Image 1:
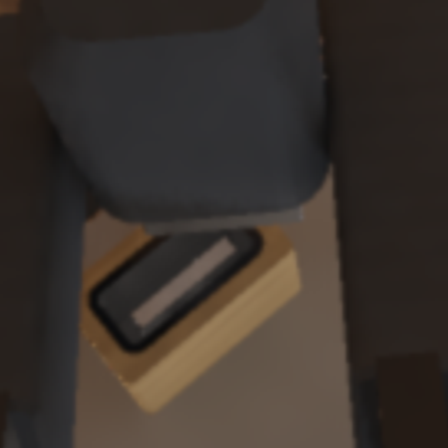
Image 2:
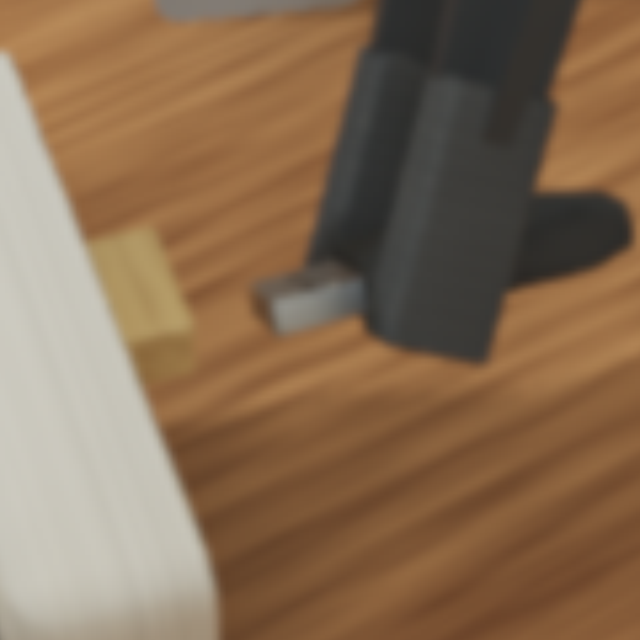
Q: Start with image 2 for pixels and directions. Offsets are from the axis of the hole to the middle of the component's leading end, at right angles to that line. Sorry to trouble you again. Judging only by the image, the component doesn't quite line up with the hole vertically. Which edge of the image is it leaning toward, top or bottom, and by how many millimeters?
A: Bottom, 4 mm
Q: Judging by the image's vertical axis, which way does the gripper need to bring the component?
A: Up
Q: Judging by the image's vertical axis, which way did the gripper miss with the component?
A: Down
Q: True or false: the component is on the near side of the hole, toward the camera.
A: True
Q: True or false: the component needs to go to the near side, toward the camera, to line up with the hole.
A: False
